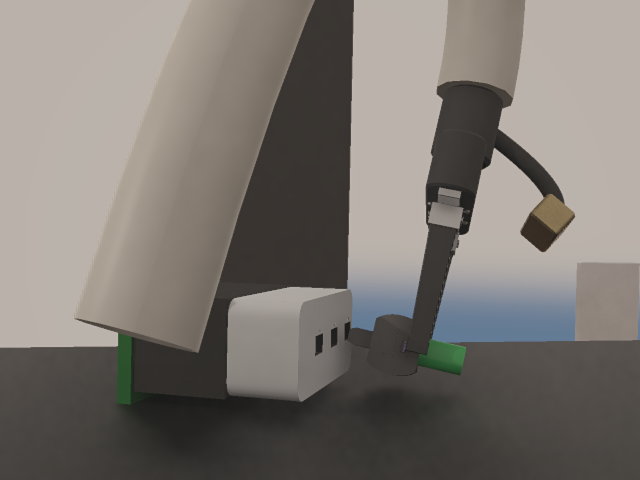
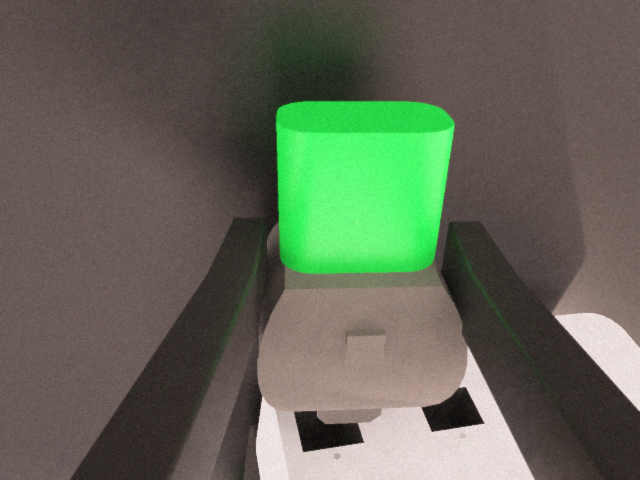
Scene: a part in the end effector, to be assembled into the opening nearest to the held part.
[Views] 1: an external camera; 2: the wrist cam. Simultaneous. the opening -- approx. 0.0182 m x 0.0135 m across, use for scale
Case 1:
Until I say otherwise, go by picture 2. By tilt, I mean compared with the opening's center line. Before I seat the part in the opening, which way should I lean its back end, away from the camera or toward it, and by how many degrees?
Toward the camera, by 6 degrees.

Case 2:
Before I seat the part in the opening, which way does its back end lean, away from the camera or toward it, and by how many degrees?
Away from the camera, by 6 degrees.

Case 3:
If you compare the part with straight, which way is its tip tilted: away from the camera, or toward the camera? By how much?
Toward the camera, 6 degrees

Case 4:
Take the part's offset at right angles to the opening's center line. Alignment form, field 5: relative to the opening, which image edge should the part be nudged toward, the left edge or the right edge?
Left edge

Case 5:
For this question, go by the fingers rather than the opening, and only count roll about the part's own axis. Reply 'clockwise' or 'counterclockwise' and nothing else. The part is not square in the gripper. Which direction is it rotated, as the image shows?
counterclockwise

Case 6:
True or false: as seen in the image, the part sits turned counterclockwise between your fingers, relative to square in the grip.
True

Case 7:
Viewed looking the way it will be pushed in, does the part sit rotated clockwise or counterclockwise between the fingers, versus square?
counterclockwise

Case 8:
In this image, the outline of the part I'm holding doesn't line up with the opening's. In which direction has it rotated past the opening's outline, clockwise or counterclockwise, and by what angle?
Clockwise, 11°.

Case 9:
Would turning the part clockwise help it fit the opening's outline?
No.

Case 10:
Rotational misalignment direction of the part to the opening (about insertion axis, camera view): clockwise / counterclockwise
clockwise

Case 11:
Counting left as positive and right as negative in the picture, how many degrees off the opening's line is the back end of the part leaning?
10°

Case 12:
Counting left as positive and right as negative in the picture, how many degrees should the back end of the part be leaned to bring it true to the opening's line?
-10°

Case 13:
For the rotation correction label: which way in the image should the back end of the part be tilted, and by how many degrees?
Right, 10°

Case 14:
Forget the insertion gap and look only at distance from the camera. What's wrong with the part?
Too far from the camera.

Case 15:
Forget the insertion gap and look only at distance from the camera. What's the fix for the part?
Move it toward the camera.

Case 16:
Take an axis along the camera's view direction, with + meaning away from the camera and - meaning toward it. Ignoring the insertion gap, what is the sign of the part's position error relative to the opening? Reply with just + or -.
+
